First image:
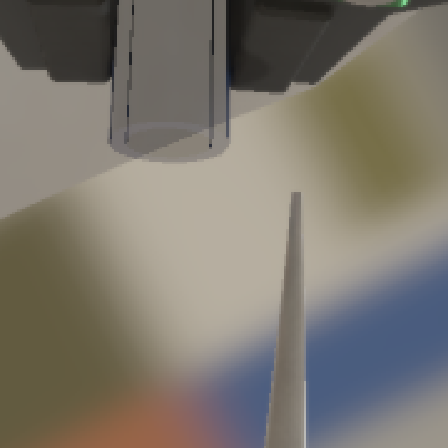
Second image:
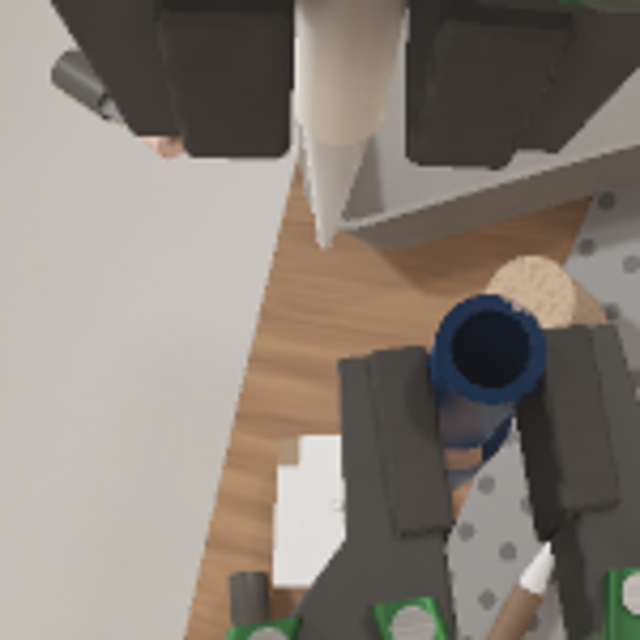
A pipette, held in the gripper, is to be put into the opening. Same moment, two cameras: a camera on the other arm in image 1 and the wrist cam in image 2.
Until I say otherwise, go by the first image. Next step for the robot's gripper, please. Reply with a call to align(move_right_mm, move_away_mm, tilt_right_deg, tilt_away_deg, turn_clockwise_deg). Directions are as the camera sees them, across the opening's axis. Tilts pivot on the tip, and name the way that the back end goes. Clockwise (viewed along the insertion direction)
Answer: align(-13.3, -15.3, 2, 1, 0)
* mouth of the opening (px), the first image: (168, 143)
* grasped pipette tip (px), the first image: (296, 192)
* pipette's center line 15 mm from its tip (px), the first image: (291, 322)
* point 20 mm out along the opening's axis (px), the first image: (162, 350)
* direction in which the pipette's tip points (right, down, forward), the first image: [0.06, -1.00, 0.08]
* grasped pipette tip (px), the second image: (324, 243)
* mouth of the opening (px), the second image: (490, 349)
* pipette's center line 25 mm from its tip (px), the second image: (332, 168)
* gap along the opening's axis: 0.2 mm
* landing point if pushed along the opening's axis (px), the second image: (324, 244)
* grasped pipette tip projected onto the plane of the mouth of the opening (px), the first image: (296, 191)
